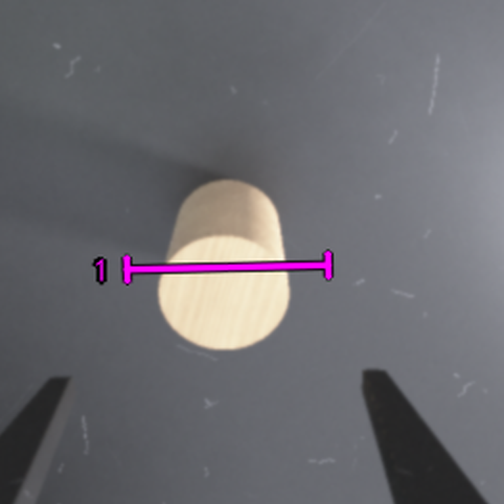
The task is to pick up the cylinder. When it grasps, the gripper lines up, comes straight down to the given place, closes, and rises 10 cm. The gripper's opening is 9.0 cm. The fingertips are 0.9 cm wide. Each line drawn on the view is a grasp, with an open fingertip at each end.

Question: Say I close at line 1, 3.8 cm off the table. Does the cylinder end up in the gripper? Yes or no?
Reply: Yes
